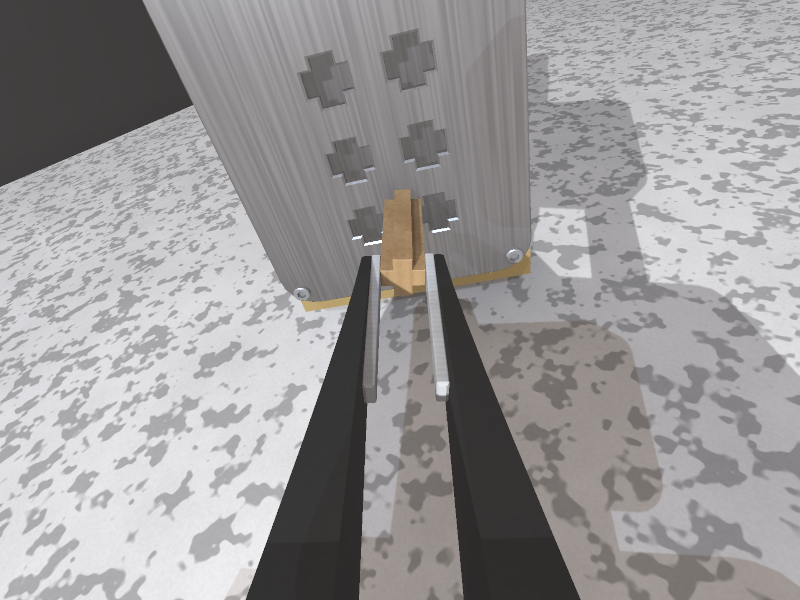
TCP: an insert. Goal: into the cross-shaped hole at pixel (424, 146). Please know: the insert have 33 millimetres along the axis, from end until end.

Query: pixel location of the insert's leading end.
(402, 205)
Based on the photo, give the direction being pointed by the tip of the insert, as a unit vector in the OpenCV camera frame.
[0.00, -0.64, 0.77]
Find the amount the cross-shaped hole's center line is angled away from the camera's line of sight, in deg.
21°
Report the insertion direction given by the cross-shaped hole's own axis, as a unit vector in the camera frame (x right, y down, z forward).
[-0.01, -0.64, 0.77]
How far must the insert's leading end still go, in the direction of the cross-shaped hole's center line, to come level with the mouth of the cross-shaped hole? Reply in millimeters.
1.9 mm
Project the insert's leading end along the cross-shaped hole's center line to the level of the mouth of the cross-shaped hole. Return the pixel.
(402, 202)
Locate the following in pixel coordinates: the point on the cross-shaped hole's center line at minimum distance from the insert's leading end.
(424, 149)
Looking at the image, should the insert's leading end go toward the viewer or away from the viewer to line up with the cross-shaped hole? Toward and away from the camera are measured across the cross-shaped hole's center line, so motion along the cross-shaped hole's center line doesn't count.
Toward
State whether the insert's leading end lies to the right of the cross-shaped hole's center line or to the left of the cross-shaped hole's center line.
Left
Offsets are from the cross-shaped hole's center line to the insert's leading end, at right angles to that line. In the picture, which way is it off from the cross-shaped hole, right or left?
left
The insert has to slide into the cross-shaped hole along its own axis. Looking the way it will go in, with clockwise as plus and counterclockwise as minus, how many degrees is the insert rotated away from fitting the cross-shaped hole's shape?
+11°
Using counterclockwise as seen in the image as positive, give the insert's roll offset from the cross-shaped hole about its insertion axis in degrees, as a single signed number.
-11
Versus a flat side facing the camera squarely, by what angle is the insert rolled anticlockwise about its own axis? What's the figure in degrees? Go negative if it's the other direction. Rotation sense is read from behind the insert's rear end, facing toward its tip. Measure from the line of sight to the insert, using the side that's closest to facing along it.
+1
